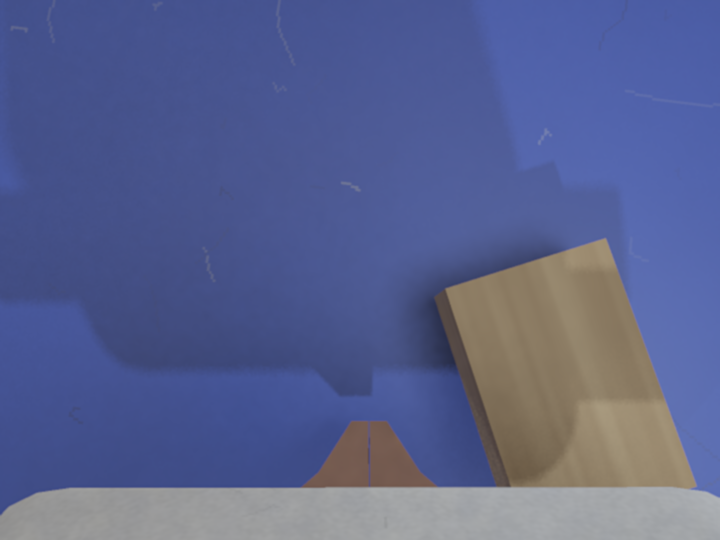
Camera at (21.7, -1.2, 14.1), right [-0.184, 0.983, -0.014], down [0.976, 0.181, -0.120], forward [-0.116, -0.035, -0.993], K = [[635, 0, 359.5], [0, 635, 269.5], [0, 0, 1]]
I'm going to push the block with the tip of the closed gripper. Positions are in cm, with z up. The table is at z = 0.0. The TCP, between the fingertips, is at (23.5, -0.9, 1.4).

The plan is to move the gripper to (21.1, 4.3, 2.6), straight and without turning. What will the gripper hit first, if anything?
The block
